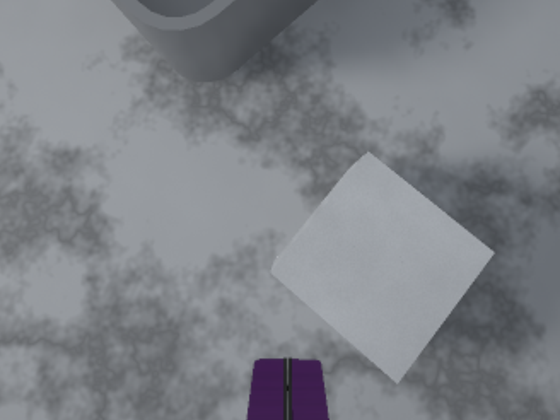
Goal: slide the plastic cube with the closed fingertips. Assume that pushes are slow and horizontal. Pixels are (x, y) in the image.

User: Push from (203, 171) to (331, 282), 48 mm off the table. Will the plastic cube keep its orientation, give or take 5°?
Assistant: No.
